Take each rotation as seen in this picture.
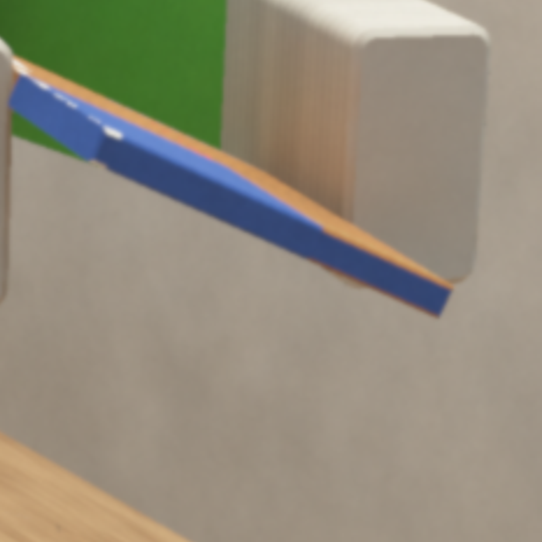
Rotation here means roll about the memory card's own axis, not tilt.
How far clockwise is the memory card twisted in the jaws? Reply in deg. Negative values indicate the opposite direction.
25
